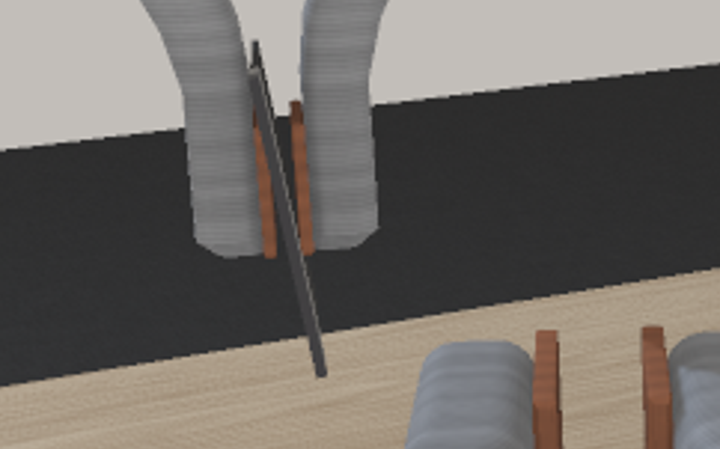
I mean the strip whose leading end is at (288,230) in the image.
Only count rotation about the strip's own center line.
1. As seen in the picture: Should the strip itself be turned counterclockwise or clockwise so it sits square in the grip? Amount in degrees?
clockwise, 8°

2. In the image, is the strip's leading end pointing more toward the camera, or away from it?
toward

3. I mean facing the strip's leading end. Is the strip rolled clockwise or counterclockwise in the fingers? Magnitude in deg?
counterclockwise, 8°

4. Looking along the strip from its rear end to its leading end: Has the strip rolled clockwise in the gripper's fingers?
yes

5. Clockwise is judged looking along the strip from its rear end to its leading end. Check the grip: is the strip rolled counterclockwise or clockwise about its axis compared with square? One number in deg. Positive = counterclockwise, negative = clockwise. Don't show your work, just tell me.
-8
